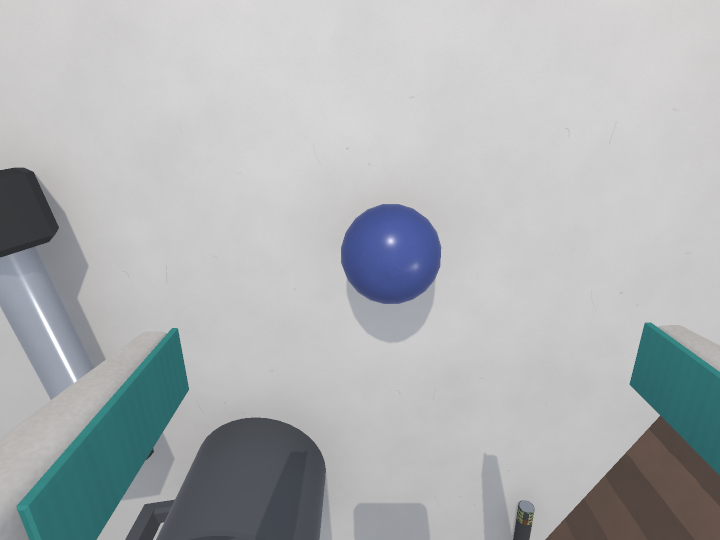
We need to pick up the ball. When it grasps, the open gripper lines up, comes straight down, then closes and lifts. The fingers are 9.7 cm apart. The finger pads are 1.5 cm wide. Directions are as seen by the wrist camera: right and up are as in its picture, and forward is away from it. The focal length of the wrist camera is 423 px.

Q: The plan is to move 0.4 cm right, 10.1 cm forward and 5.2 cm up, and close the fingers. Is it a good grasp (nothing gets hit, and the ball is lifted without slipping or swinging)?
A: No.
